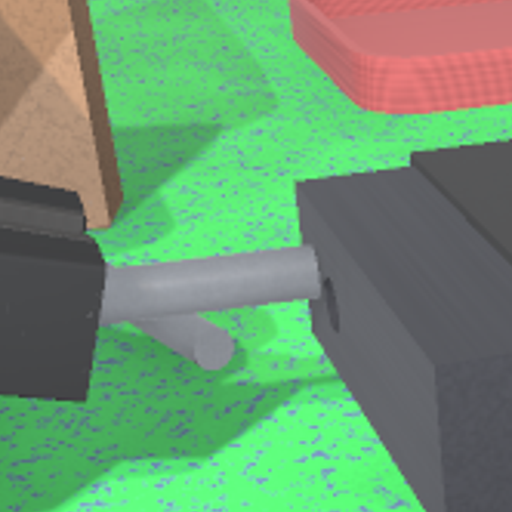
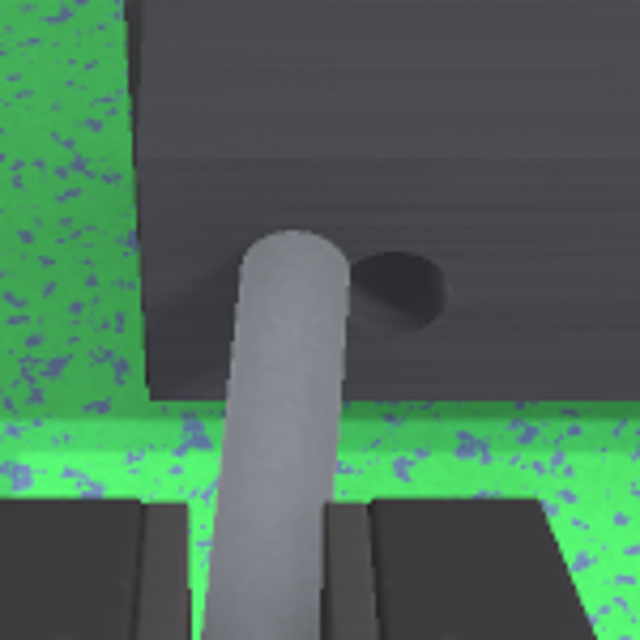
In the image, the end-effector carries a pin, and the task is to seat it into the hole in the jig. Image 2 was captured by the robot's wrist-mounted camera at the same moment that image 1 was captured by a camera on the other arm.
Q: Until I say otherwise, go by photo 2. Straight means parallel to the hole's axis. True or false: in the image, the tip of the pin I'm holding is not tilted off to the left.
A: True

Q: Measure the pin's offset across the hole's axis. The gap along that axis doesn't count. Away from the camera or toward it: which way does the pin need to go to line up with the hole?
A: away

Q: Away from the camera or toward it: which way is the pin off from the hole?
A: toward

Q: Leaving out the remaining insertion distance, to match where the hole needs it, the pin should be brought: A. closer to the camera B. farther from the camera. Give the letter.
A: B

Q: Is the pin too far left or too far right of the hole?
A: left

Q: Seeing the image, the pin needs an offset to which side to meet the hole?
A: The right

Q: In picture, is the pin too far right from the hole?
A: No
